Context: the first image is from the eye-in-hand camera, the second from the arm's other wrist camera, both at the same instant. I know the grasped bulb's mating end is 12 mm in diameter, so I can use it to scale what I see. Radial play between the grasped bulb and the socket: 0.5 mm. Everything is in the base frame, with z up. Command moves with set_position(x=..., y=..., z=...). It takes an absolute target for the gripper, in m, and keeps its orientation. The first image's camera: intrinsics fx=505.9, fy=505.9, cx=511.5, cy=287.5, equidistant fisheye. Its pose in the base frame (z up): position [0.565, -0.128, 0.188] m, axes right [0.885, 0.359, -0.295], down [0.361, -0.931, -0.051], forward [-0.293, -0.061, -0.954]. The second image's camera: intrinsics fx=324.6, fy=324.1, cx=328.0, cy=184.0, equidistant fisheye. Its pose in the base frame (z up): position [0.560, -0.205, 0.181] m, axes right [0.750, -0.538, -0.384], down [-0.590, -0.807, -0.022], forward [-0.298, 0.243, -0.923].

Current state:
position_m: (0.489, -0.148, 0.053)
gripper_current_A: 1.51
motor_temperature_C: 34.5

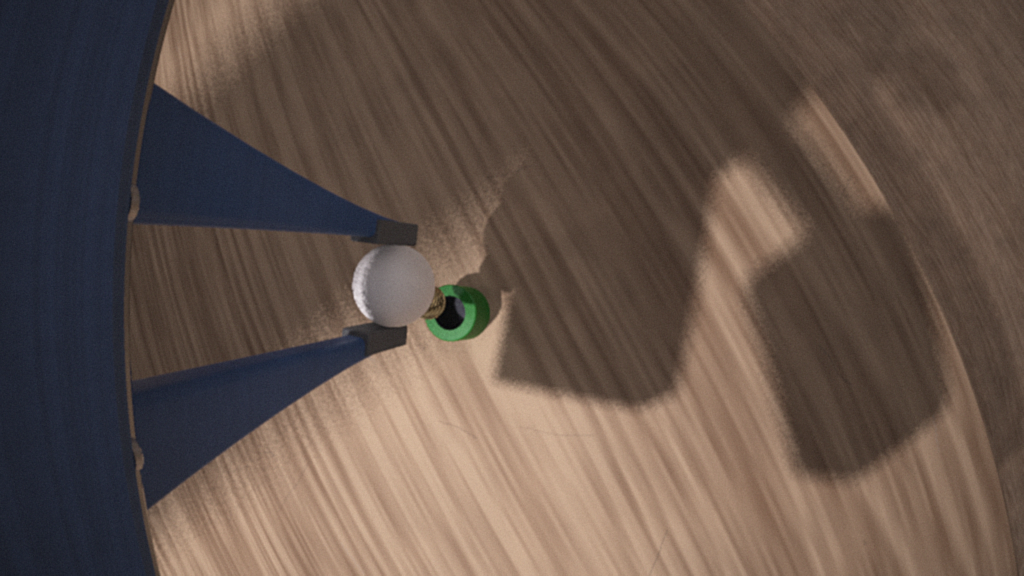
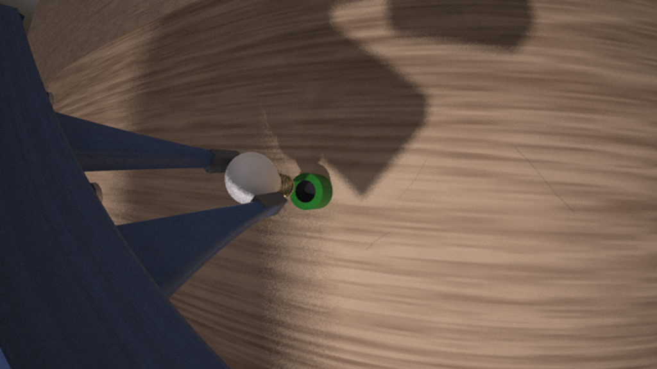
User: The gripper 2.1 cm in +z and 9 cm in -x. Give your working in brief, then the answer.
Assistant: Now at (0.489, -0.148, 0.053)
Move by (-0.090, 0.000, 0.021)
x: 0.489 - 0.090 = 0.399
y: -0.148 + 0.000 = -0.148
z: 0.053 + 0.021 = 0.074
Final answer: set_position(x=0.399, y=-0.148, z=0.074)
